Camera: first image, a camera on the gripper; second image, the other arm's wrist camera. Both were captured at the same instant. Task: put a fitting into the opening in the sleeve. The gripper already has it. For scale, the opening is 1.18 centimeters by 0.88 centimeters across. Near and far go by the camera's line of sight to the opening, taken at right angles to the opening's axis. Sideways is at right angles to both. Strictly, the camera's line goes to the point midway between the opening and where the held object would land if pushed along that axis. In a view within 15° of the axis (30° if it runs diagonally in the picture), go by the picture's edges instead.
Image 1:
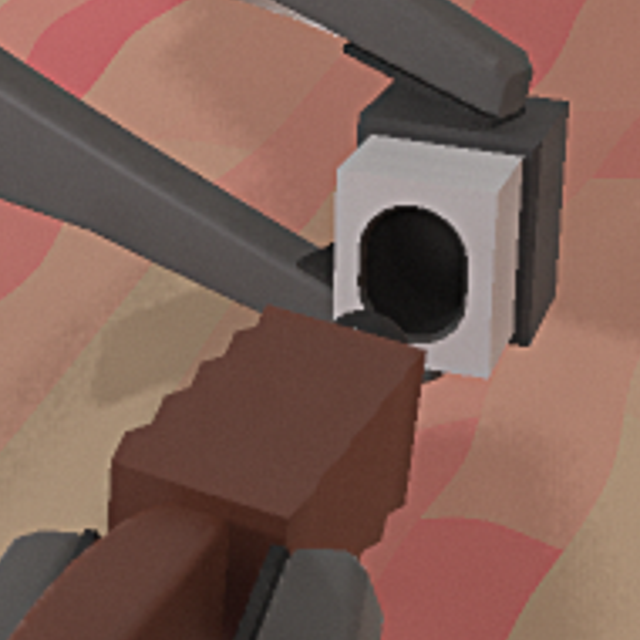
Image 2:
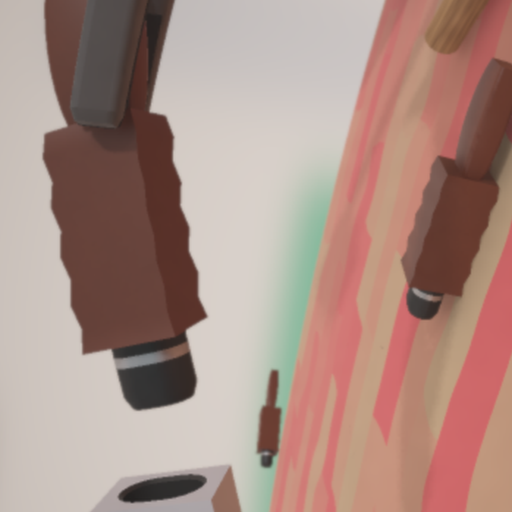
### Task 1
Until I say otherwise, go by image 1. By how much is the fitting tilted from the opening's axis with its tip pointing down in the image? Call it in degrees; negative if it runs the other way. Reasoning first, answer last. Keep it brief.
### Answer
Tip at (372, 363)
30 mm back along its center line: (230, 528)
If it were straight, that would be at (244, 551)
The difference has a component of 22.6 px up in the image
At about 13.45 px/mm, that's 22.6 / 13.45 = 1.7 mm
Its tail end leans asin(1.7 / 30) = 3° that way, so its tip points down in the image
Answer: 3

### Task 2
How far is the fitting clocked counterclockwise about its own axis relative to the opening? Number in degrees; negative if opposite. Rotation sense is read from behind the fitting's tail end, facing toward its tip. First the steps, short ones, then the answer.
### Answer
Across its tip, its midline runs from (335, 353) to (408, 374)
Matched to the opening, that would run from (335, 357) to (408, 370)
So it's rolled about 6° clockwise
Answer: -6

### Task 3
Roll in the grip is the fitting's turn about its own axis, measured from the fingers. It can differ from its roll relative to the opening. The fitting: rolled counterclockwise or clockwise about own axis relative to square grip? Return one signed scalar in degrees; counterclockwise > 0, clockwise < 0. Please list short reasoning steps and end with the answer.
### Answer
Across its tip, its midline runs from (335, 353) to (408, 374)
Square in the fingers, that would run from (336, 363) to (408, 364)
So it's rolled about 15° clockwise
Answer: -15

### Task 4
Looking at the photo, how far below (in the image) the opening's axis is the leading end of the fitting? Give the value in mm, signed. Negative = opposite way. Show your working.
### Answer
Tip at (372, 363), opening at (412, 275)
Gap along the axis ≈ 11.8 mm
Pushed straight in, it lands at (410, 307)
Its miss has a component of 32.1 px down in the image
Scale that way ≈ 10.82 px/mm
Offset = 32.1 / 10.82 = 3.0 mm
Answer: 3.0

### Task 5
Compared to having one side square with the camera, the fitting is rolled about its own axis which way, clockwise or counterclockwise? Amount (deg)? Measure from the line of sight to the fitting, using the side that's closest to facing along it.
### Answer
counterclockwise, 29°

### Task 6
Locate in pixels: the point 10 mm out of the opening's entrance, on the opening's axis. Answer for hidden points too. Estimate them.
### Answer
(379, 321)

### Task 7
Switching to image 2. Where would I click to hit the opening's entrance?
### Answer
(162, 488)

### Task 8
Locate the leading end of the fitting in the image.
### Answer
(163, 401)

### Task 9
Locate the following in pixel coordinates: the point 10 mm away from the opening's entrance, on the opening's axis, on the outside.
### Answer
(145, 417)

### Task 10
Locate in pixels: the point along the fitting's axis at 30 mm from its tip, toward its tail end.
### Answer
(114, 173)

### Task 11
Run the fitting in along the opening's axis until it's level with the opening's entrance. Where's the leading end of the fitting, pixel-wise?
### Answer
(182, 485)
